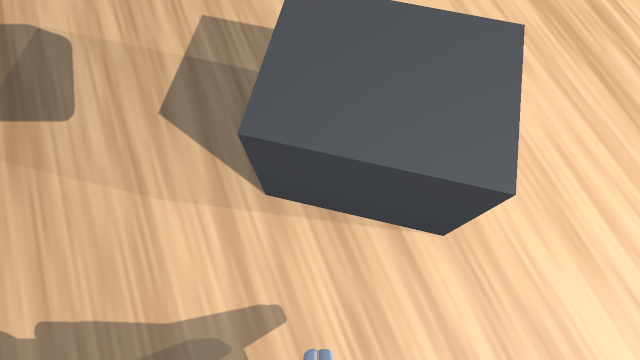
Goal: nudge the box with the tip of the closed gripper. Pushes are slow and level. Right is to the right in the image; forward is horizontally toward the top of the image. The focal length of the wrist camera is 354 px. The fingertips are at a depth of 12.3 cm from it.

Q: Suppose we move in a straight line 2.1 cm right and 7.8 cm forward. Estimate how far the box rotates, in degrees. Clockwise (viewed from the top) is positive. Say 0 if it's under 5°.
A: 0

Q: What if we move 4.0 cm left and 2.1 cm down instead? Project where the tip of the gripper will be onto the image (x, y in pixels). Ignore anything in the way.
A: (219, 347)
